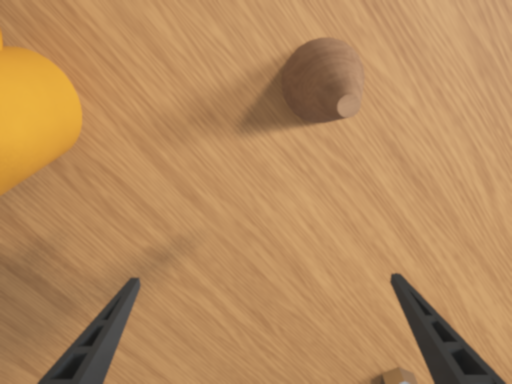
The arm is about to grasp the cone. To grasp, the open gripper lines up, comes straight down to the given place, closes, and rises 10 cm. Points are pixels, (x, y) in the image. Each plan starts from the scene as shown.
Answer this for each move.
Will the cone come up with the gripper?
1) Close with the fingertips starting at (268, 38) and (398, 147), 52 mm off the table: Yes.
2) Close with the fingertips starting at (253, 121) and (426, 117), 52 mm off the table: No.
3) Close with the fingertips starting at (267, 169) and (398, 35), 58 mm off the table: Yes.
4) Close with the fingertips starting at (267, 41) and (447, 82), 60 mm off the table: No.
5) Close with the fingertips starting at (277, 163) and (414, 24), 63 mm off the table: Yes.
